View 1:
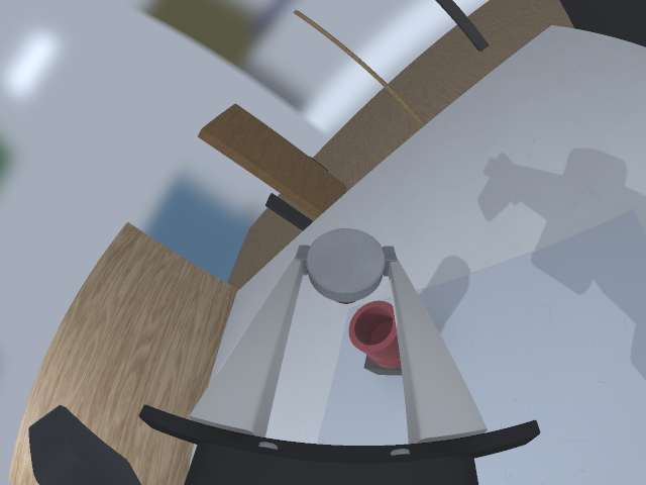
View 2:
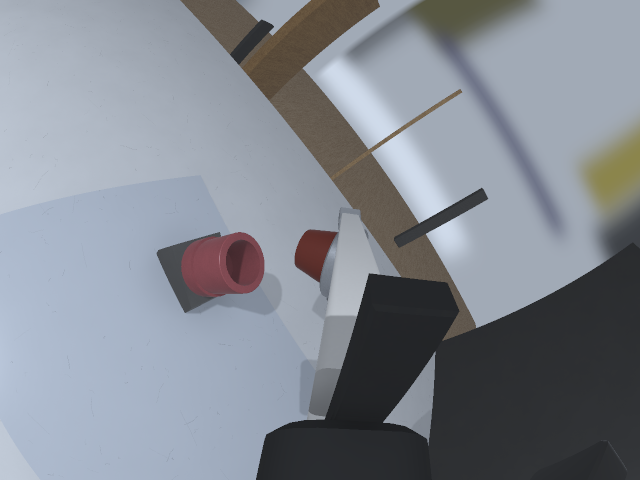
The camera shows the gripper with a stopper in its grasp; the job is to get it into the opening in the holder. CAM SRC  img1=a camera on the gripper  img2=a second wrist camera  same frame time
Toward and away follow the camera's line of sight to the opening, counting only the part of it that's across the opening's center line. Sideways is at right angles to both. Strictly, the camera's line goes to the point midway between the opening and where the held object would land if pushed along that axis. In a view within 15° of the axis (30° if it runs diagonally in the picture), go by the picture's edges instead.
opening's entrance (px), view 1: x=373, y=325
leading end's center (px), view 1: x=345, y=286
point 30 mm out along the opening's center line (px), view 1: x=355, y=309
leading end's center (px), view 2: x=304, y=248
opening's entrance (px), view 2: x=243, y=262
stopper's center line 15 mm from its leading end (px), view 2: x=327, y=257
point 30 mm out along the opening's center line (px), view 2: x=277, y=257
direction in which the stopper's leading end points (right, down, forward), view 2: [-0.90, -0.31, 0.32]
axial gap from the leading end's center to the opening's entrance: 45 mm
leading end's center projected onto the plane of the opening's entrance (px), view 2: x=252, y=257
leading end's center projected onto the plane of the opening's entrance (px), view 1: x=373, y=314

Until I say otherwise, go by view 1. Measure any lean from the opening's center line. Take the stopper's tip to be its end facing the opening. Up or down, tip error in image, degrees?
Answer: Down 20°

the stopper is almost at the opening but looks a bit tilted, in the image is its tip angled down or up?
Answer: its tip is angled down.

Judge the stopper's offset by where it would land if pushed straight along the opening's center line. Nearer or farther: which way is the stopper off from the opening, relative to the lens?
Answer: Farther

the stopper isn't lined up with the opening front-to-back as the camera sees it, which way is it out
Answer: back, away from the camera

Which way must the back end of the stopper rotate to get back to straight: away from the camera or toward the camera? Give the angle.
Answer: Away from the camera, 20°

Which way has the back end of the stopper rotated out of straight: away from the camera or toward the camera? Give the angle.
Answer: Toward the camera, 20°

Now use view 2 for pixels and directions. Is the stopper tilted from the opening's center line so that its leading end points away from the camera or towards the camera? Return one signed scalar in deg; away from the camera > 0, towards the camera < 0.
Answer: -10

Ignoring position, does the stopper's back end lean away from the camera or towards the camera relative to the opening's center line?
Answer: away
